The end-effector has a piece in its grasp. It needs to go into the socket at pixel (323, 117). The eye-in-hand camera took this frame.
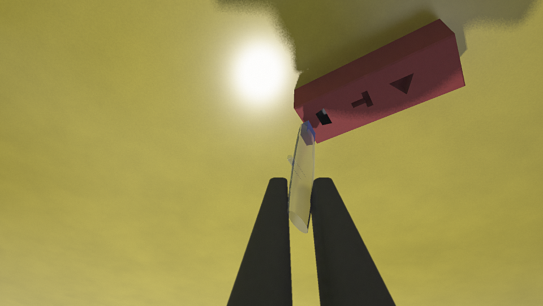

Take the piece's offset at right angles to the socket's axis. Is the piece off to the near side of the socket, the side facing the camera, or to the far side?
far
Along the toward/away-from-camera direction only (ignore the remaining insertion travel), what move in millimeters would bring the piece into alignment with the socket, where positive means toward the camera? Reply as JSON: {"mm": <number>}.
{"mm": 3.2}
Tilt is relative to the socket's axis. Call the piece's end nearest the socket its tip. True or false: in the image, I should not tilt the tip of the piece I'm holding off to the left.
False
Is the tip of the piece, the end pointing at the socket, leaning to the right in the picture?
Yes
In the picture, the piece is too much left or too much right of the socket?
Too much left
